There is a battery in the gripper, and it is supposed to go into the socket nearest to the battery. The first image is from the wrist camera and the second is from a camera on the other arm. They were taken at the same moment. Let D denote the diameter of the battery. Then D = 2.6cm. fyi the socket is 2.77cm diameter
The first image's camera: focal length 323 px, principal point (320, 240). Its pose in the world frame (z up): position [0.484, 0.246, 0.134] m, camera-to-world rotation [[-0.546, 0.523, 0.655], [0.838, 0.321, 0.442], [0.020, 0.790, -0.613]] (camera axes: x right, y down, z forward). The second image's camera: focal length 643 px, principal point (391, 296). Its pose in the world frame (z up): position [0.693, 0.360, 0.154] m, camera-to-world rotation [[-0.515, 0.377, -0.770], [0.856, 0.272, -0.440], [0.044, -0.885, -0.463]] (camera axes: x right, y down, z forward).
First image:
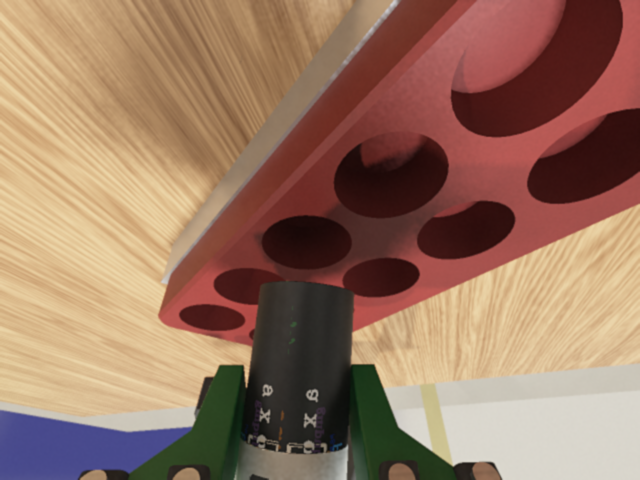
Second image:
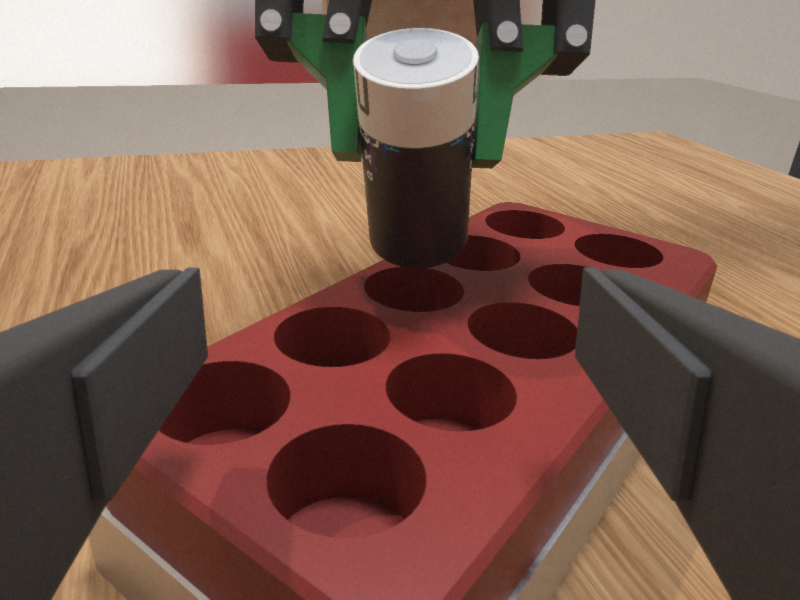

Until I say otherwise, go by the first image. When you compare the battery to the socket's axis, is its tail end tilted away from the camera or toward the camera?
away
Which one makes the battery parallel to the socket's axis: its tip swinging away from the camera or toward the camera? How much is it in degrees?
away, 19°
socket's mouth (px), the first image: (307, 245)
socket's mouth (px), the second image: (414, 287)
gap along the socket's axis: 15.5 mm
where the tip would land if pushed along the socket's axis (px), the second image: (414, 287)
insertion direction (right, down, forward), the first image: [-0.02, -0.79, 0.61]
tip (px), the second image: (418, 235)
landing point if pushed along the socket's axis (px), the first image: (307, 245)
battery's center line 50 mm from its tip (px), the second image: (415, 54)
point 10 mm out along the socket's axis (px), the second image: (416, 254)
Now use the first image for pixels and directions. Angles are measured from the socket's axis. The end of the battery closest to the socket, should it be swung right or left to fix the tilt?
It should be swung left.
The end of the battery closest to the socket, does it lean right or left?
It leans right.
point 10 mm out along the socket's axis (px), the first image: (306, 273)
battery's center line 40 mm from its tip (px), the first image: (292, 456)
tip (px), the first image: (307, 289)
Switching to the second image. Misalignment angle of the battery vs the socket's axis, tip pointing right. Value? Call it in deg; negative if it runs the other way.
4
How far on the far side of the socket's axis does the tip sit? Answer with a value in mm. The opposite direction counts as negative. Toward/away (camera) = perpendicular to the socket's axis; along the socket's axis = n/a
0.1
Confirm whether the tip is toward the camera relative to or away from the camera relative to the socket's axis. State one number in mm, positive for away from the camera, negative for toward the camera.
0.1
